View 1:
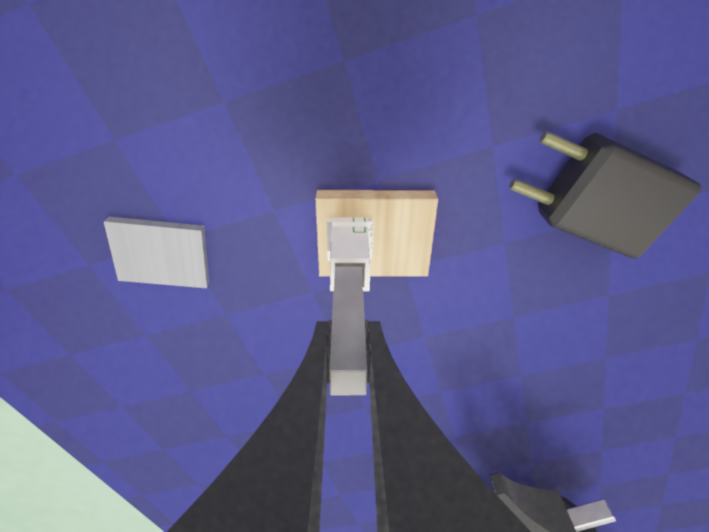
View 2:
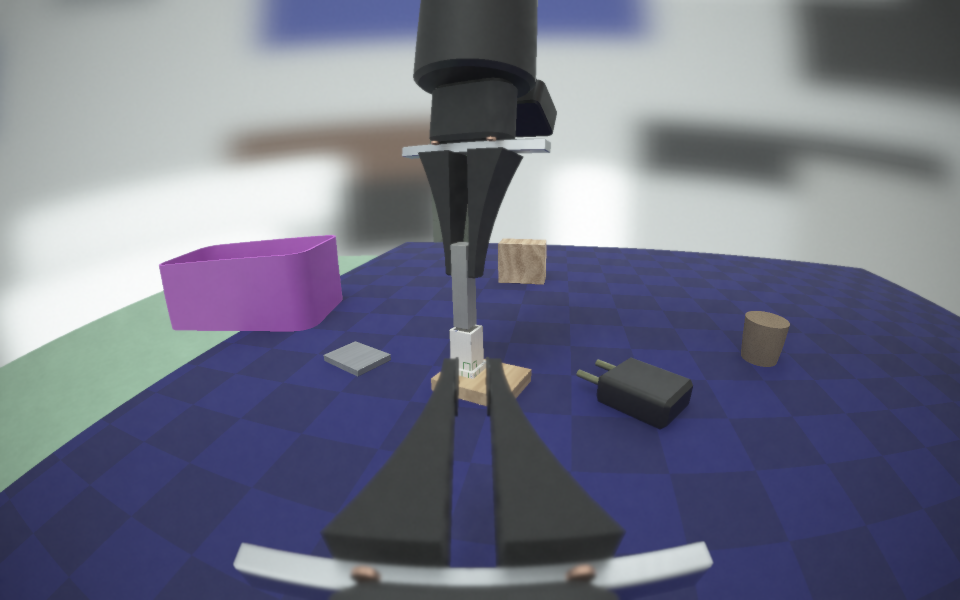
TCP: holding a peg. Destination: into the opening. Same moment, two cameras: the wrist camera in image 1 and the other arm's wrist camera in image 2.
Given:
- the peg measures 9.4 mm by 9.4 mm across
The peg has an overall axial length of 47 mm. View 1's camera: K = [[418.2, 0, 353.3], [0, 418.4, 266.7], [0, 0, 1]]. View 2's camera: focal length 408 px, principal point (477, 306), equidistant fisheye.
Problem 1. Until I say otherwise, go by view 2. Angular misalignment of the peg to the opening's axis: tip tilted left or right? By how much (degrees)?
0.0 degrees
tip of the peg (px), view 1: (348, 277)
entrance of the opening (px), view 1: (349, 275)
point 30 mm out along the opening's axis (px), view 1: (350, 334)
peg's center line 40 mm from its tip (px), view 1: (348, 363)
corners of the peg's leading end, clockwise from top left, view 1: (334, 266), (362, 266), (361, 288), (335, 288)
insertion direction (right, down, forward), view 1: [-0.01, -0.56, 0.83]
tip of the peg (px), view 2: (465, 325)
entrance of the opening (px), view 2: (466, 327)
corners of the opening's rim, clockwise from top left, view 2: (453, 329), (463, 323), (479, 326), (469, 332)
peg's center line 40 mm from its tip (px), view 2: (463, 256)
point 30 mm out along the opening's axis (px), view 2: (464, 276)
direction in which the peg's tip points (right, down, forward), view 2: [0.02, 0.95, 0.32]
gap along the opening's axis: 1 mm
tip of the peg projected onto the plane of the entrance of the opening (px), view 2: (465, 327)
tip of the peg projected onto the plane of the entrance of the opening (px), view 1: (348, 275)
